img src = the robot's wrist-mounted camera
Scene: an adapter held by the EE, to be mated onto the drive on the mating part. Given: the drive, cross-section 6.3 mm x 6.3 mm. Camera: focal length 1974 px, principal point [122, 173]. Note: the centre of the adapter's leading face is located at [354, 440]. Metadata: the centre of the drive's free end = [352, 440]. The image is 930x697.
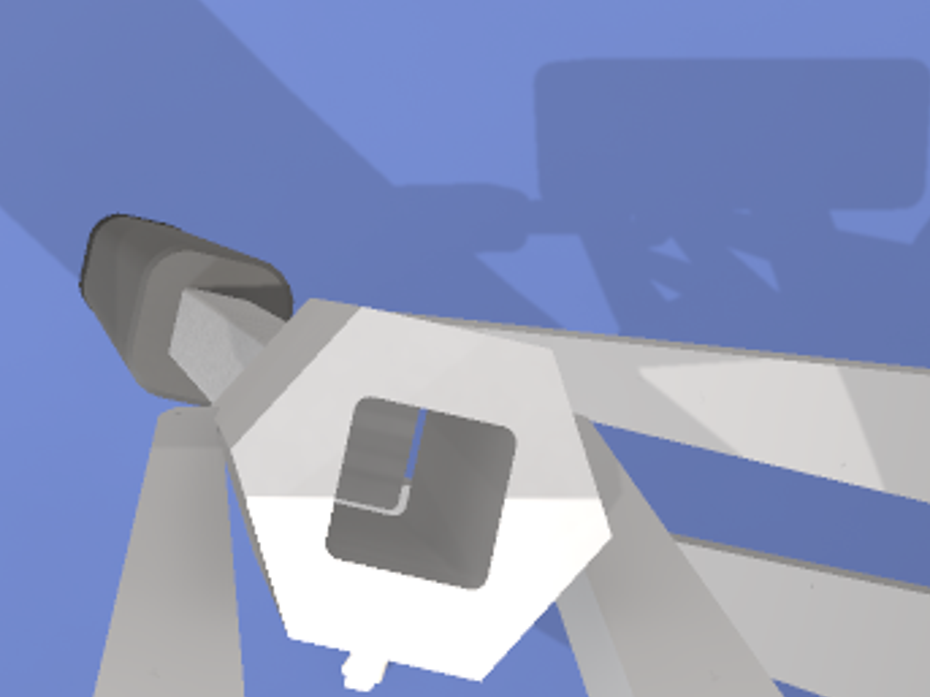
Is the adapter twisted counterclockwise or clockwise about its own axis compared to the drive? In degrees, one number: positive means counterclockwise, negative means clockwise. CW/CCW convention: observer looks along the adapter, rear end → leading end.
0.0

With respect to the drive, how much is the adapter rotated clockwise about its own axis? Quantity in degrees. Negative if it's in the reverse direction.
0.0

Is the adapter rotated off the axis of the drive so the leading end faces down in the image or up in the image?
Down

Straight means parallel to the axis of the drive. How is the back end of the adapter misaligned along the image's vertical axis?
Tilted up

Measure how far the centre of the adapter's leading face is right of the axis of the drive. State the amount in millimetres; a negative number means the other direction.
0

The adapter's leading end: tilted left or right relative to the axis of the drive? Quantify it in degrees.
Right, 3.8°

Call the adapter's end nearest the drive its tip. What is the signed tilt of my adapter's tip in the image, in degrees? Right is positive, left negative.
3.8°
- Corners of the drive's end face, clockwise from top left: [307, 369], [422, 395], [396, 511], [281, 486]
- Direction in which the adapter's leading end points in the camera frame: [0.01, 0.05, 1.00]

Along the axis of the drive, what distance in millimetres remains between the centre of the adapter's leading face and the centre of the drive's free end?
Unclear when looking along the axis: probably 0 to 5 mm. A look from the side would help.
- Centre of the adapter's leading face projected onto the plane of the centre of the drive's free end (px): [352, 439]
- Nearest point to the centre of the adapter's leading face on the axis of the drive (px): [354, 442]
